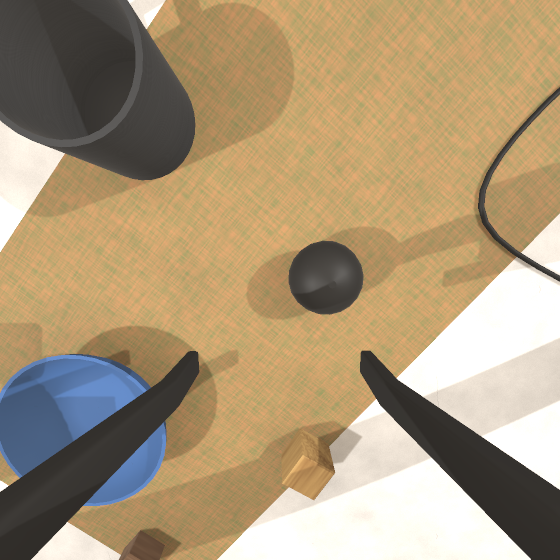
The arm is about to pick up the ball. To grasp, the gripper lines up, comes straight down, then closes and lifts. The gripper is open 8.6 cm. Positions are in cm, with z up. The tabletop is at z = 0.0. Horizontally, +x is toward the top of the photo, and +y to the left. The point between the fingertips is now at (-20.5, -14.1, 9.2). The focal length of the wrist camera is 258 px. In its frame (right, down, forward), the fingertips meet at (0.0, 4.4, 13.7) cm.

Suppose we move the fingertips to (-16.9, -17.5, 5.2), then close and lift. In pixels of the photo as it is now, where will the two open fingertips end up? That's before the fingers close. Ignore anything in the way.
(266, 282) and (395, 282)

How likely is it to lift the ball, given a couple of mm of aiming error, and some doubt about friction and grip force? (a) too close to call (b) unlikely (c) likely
b
